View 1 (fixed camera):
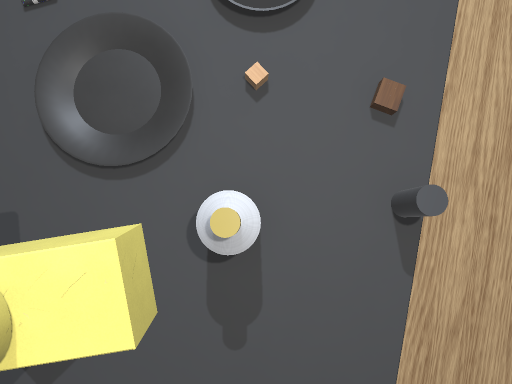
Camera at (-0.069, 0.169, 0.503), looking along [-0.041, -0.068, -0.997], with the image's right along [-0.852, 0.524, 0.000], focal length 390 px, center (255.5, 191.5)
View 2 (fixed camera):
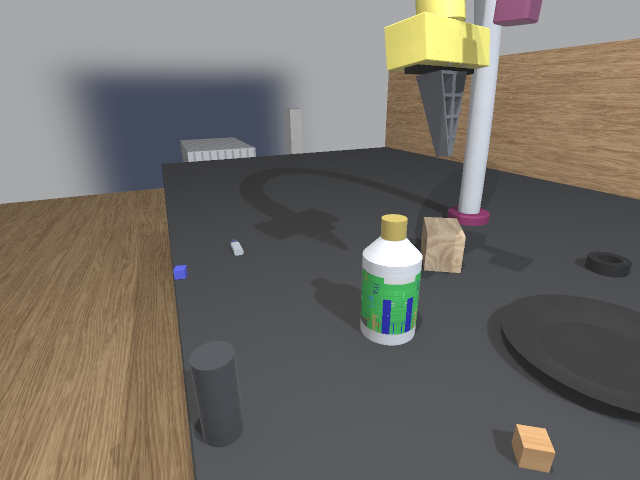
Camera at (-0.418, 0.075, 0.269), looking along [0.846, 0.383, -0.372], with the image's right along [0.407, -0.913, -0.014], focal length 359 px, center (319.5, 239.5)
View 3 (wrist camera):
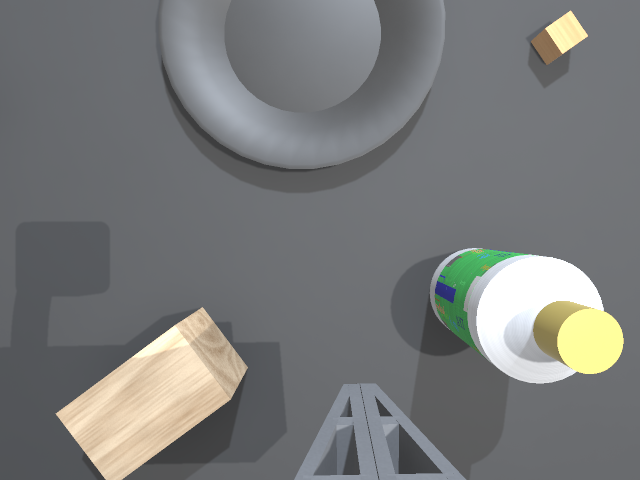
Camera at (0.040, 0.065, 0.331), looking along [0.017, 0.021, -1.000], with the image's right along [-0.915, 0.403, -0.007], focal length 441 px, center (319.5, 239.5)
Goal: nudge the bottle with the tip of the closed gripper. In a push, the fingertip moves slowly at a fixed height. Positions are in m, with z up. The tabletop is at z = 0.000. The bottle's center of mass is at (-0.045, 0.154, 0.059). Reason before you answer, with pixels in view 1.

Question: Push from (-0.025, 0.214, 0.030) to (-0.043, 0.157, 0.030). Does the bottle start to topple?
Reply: Center of mass: (231, 222)
Path: (244, 274) to (232, 225)
The push is 0.030 m up, and the edge of the base is 0.033 m past the center of mass.
Tipping takes table friction over about 1.1, and most tables have less.
Answer: No
